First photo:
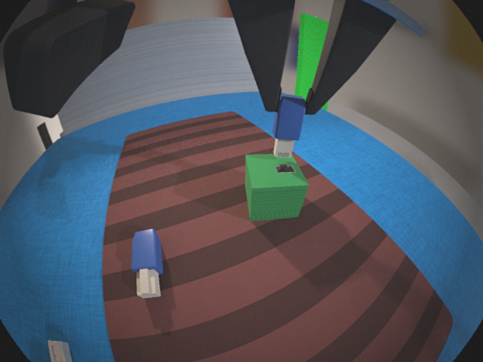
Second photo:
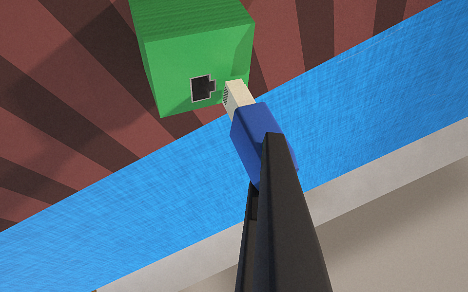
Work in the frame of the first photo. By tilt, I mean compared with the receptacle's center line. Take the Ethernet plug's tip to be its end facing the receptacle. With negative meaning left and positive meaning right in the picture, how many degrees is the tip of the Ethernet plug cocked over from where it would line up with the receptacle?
-2°
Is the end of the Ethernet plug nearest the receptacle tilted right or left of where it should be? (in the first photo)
left
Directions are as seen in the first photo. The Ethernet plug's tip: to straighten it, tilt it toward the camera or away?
Away, by 2°.
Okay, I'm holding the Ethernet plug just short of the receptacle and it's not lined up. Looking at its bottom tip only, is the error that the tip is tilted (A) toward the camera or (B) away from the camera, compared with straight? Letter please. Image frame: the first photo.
A
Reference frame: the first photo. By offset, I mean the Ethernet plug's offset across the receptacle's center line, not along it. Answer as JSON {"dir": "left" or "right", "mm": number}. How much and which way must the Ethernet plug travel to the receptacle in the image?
{"dir": "right", "mm": 3.7}
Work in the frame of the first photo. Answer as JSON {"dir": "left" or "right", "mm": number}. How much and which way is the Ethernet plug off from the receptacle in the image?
{"dir": "left", "mm": 3.7}
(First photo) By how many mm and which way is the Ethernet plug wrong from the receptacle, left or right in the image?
3.7 mm left
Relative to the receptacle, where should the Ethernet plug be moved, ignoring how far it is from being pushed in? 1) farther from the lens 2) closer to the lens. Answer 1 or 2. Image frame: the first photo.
2
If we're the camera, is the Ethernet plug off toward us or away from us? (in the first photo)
away from us
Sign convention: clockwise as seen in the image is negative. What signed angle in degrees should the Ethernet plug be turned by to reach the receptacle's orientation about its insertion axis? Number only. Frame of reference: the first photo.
4
